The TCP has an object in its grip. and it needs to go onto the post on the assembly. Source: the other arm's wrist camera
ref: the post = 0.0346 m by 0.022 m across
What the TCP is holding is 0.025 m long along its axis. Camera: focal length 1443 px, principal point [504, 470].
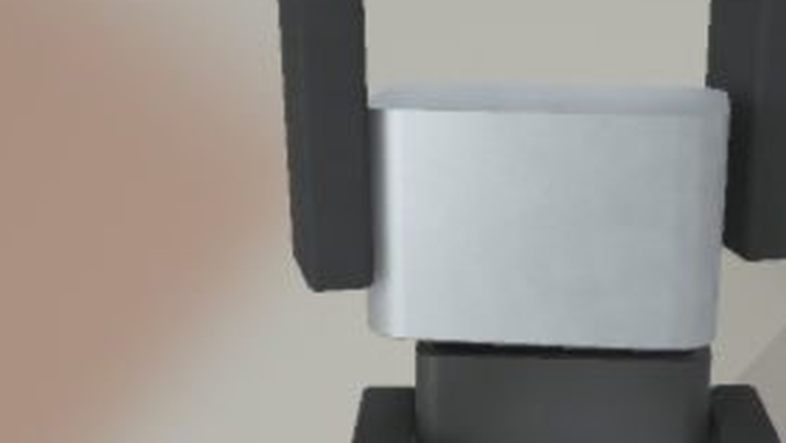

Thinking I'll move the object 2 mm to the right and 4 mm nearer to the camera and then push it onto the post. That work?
No. That move goes the wrong way. Turn the object 4 degrees anticlockwise, as seen from its tail end. Shift the object 2 mm to the right and 4 mm further from the camera. Then slide it straight on.
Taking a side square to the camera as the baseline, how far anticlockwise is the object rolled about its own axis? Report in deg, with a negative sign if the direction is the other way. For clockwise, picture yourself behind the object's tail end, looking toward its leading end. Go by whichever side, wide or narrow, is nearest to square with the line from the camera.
-5
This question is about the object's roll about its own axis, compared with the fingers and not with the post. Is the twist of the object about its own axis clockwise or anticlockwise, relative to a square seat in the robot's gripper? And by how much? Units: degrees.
Clockwise, 22 degrees
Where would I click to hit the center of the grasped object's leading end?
[546, 314]
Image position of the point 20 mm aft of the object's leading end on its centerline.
[549, 142]
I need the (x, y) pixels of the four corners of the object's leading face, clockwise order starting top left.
[403, 281], [714, 292], [716, 353], [358, 338]
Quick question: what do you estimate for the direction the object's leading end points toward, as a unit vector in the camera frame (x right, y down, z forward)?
[-0.01, 0.93, 0.36]
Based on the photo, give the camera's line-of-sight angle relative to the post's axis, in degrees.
73 degrees
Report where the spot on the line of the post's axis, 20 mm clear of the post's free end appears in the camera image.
[567, 165]
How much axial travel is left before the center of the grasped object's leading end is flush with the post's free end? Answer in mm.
3 mm
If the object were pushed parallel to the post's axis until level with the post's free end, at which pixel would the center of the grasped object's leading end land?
[546, 340]
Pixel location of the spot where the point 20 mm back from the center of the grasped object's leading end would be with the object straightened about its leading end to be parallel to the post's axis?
[549, 142]
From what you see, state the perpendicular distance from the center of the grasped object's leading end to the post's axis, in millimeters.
4 mm
